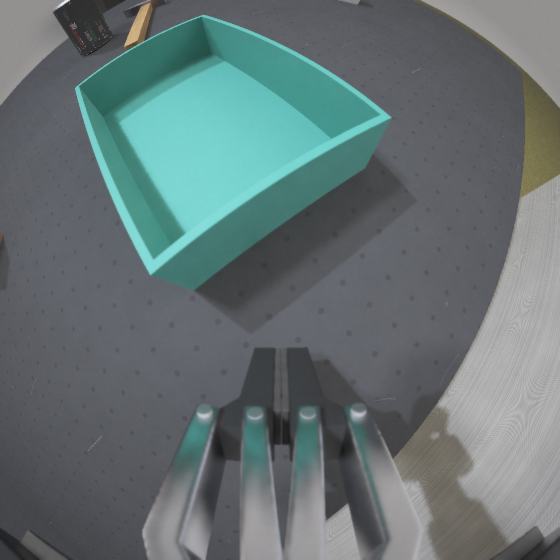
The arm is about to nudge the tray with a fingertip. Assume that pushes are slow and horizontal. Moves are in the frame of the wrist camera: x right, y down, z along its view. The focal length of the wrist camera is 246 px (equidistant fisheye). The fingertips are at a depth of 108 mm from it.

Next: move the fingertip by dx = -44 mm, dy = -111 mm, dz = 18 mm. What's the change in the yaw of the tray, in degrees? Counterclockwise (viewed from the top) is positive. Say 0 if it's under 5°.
0

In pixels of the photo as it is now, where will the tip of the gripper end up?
(205, 154)
